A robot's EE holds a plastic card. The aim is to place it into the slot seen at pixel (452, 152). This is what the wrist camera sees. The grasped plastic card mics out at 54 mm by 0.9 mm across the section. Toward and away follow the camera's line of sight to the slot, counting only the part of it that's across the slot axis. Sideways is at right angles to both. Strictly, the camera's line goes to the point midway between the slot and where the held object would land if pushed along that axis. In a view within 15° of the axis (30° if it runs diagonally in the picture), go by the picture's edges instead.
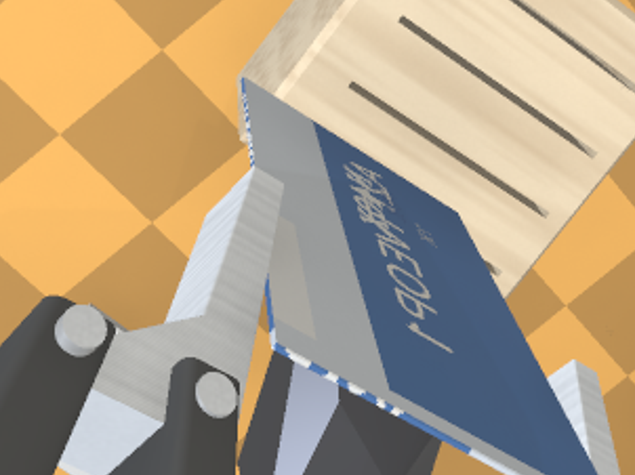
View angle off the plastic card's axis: 25 degrees
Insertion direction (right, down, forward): [-0.18, -0.26, 0.95]
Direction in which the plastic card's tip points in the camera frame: [-0.20, -0.26, 0.95]
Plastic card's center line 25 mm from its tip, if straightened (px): (372,206)
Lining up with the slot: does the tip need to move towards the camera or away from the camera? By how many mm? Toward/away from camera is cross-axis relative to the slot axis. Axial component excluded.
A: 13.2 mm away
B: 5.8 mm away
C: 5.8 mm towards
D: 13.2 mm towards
A
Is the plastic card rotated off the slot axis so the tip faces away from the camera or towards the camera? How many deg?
1 degree towards
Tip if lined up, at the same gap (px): (459,165)
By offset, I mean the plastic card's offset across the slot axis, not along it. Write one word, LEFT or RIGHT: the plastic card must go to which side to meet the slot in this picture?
RIGHT
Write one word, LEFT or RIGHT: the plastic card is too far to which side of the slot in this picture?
LEFT
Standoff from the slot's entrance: 6.5 mm
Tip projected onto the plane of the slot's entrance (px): (349,135)
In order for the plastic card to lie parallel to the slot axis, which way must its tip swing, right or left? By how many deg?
1 degree right
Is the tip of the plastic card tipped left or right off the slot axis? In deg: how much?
1 degree left
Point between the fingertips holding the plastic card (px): (411,298)
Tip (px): (353,148)
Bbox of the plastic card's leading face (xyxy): [246, 79, 452, 212]
